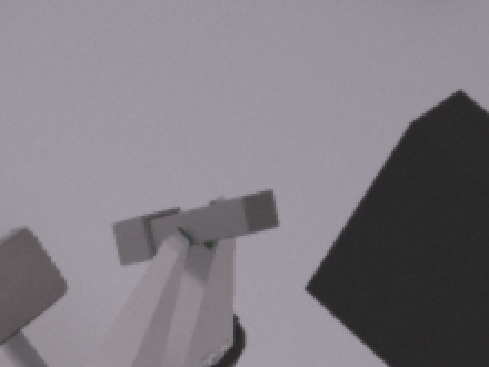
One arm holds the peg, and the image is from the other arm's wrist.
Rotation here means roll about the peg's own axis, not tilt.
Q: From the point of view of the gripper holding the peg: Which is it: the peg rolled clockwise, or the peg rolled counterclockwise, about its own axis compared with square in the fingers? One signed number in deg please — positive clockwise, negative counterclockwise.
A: -22

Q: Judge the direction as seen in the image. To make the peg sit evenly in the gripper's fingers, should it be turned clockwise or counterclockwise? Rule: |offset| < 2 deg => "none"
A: Counterclockwise

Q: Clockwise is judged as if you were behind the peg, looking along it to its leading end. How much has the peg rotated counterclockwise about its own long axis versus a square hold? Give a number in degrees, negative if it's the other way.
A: +22
